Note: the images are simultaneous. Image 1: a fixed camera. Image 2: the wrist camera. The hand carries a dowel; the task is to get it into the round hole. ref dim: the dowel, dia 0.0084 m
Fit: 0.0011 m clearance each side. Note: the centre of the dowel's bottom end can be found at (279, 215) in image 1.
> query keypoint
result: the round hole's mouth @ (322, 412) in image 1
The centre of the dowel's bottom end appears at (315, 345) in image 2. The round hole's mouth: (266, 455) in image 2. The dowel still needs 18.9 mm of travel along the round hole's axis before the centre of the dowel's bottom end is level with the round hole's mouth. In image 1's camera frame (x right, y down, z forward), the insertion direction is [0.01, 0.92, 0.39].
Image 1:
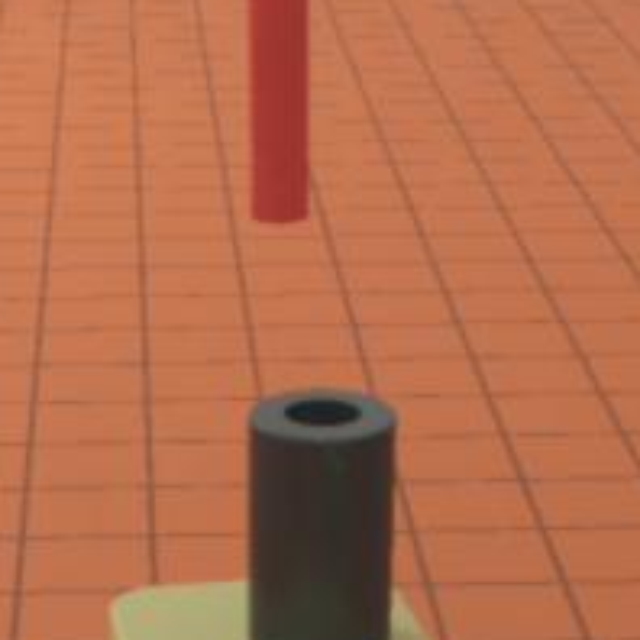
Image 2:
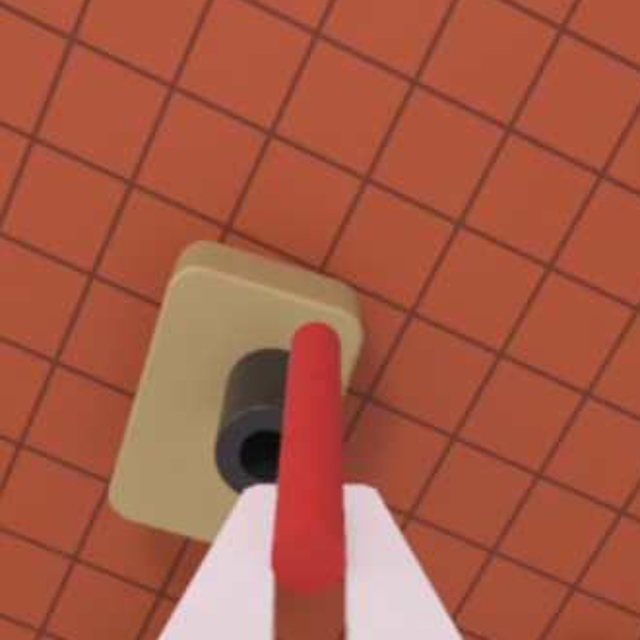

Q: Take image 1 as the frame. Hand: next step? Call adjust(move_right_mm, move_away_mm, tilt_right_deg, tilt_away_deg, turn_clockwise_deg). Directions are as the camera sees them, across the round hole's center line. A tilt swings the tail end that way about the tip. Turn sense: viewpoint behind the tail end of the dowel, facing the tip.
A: adjust(6.1, -29.1, 1, 0, 0)
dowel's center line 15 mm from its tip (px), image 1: (279, 111)
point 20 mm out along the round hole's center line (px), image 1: (324, 269)
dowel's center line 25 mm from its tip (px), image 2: (313, 400)
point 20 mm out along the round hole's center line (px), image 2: (263, 502)
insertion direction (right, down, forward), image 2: [0.00, -0.36, 0.93]
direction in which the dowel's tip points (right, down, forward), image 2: [0.02, -0.36, 0.93]
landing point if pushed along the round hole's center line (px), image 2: (315, 311)
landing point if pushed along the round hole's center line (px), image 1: (278, 342)
